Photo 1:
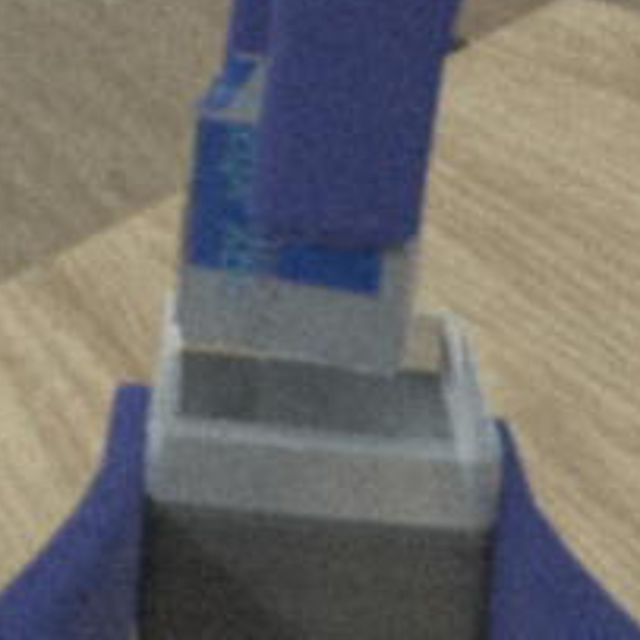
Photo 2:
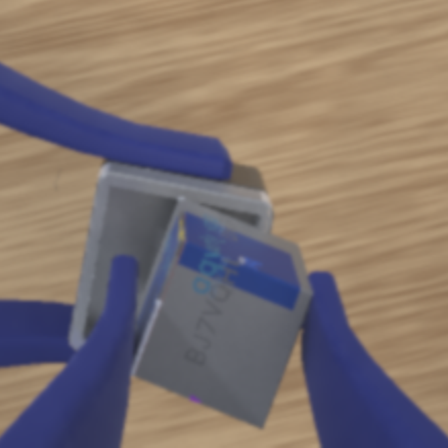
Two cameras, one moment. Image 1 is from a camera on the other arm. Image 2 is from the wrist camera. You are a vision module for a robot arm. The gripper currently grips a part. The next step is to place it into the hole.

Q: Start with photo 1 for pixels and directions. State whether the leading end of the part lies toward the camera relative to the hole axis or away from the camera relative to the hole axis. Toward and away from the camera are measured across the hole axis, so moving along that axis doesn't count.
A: Away
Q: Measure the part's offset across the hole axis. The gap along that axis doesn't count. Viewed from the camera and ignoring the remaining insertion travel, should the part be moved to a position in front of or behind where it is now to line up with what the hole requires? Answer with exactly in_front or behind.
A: in_front
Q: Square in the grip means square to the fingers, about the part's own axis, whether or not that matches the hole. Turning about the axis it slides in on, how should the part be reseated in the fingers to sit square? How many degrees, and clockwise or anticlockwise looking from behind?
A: 17 degrees anticlockwise
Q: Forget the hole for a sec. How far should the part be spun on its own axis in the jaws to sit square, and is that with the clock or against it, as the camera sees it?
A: 17 degrees against the clock
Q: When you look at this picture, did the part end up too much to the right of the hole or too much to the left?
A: left
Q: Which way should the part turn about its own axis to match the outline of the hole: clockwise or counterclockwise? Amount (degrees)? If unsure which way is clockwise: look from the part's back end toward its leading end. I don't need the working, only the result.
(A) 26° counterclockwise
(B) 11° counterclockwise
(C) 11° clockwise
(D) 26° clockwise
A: B
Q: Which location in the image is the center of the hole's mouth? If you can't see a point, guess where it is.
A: [319, 362]
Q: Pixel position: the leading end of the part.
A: [301, 310]
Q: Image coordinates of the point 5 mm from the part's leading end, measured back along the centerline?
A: [304, 262]
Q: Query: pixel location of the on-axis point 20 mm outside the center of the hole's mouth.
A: [334, 159]
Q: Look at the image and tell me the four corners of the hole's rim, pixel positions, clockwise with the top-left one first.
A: [188, 293], [441, 315], [475, 444], [175, 417]
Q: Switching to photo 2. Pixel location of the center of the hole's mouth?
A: [171, 277]
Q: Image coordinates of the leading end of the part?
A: [216, 279]
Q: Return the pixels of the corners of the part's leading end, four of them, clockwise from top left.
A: [179, 195], [298, 243], [252, 364], [134, 315]
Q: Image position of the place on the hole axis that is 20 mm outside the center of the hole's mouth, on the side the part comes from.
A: [171, 325]
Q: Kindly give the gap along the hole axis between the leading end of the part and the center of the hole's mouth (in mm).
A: 1.7 mm
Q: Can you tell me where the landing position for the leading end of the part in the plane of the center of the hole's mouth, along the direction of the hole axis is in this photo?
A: [215, 276]
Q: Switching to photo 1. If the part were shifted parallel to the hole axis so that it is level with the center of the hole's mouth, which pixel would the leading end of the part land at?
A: [300, 327]
